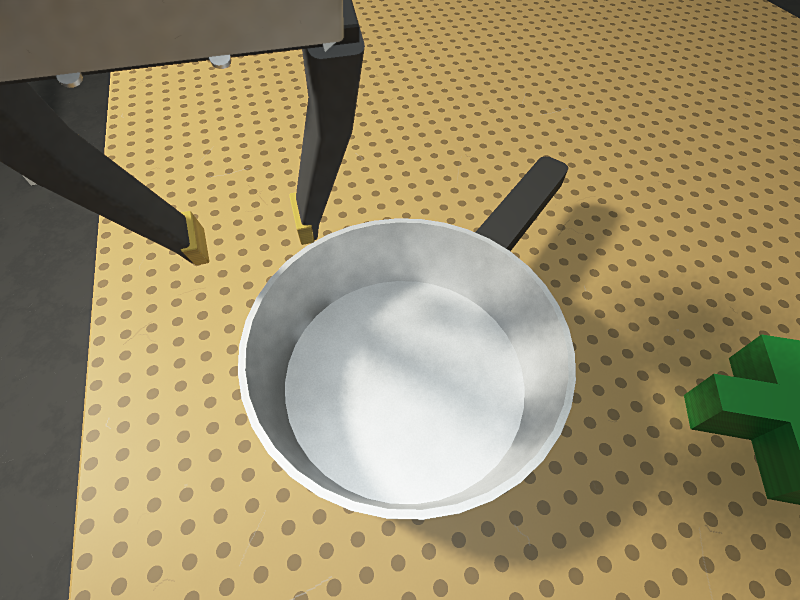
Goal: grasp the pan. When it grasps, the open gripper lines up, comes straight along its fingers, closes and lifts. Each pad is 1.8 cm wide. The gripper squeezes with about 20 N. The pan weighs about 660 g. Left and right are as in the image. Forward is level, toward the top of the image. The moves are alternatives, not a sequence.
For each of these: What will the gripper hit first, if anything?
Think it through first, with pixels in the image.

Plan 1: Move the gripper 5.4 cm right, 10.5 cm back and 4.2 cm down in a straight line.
Path of the gripper's tip: (252, 236) to (347, 461)
Height above the table: 7.3 cm to 3.0 cm
After 5.6 cm, a finger hits the pan at (238, 364).
Answer: The pan

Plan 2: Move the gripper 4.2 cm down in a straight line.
Path of the gripper's tip: (252, 236) to (270, 284)
Height above the table: 7.3 cm to 3.1 cm
After 2.3 cm, a finger hits the pan at (304, 254).
Answer: The pan

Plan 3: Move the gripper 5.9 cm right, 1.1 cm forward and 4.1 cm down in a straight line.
Path of the gripper's tip: (252, 236) to (367, 269)
Height above the table: 7.3 cm to 3.2 cm
After 3.4 cm, a finger hits the pan at (270, 278).
Answer: The pan
